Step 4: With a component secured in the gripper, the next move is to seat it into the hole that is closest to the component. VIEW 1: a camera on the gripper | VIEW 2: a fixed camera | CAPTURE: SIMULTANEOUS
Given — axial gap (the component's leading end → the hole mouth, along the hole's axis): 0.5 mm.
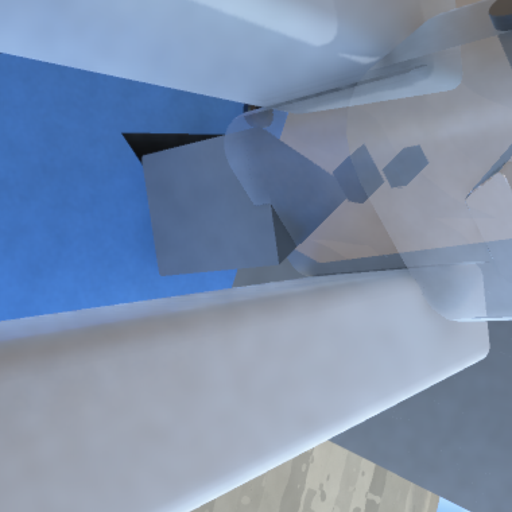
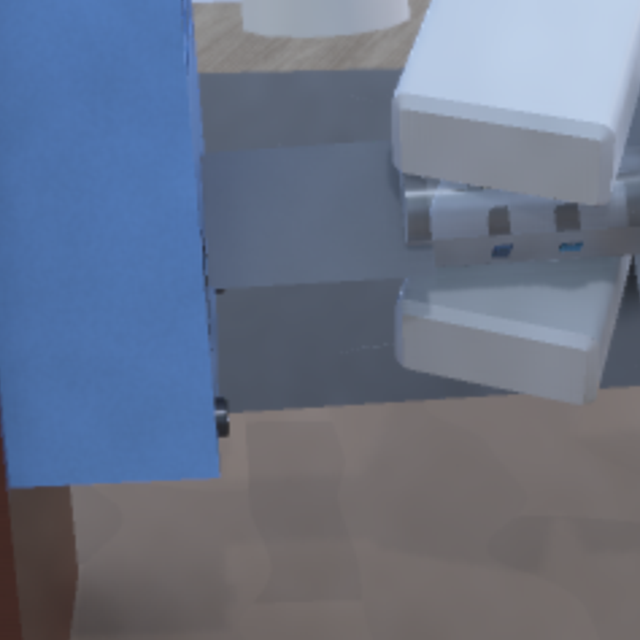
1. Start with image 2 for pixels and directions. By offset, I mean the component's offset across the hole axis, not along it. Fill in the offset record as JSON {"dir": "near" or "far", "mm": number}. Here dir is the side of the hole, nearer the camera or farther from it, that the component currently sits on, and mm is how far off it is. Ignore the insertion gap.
{"dir": "near", "mm": 3.6}
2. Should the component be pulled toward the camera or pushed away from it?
pushed
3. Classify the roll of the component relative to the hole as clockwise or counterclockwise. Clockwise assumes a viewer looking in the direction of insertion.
Clockwise
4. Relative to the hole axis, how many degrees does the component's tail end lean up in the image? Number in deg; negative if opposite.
0
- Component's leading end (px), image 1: (178, 214)
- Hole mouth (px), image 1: (180, 168)
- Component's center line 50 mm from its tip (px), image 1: (449, 168)
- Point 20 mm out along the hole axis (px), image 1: (270, 148)
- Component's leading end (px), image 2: (206, 230)
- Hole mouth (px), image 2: (206, 277)
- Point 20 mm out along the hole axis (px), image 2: (373, 267)
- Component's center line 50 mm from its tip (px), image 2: (637, 202)
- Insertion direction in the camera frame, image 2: [-0.99, 0.08, 0.15]
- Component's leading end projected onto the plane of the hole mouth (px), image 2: (201, 230)
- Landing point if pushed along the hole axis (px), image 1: (176, 214)
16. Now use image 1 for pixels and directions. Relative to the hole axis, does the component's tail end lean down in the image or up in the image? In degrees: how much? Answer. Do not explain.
0°
